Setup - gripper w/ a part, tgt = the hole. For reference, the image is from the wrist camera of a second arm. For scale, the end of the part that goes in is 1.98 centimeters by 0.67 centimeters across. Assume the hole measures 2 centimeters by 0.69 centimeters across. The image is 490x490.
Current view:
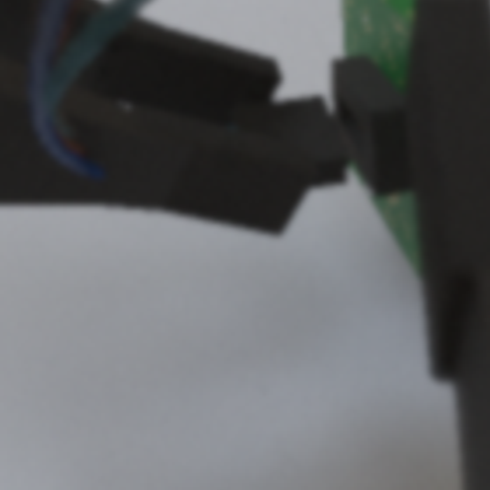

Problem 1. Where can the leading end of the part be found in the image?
[335, 137]
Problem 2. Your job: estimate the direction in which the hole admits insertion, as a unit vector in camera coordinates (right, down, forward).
[0.97, -0.13, 0.19]
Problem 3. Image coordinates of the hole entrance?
[350, 124]
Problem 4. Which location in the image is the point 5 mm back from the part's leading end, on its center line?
[310, 141]
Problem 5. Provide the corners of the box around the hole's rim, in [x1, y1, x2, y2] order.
[337, 92, 364, 160]
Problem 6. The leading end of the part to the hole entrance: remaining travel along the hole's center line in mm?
6 mm
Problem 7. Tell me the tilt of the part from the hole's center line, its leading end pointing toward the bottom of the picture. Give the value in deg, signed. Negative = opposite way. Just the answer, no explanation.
1
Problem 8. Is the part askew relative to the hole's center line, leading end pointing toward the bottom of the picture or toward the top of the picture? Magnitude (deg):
down, 1 degree
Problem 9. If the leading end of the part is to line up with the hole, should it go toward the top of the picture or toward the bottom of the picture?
up
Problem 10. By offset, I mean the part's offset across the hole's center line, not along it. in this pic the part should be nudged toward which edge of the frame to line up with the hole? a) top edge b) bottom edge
a
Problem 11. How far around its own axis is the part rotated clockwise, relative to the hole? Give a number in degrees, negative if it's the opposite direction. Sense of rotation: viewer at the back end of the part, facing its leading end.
15
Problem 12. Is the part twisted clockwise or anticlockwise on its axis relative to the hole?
clockwise
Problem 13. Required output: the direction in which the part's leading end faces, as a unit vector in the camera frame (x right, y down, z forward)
[0.97, -0.12, 0.19]
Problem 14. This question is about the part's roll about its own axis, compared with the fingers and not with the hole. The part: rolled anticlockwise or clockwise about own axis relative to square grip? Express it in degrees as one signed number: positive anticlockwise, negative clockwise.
0
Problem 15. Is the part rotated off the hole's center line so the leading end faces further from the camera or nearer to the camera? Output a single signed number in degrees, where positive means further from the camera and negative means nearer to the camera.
0
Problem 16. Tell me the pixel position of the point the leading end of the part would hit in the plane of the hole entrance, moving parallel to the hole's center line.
[367, 132]
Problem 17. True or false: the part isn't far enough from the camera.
True
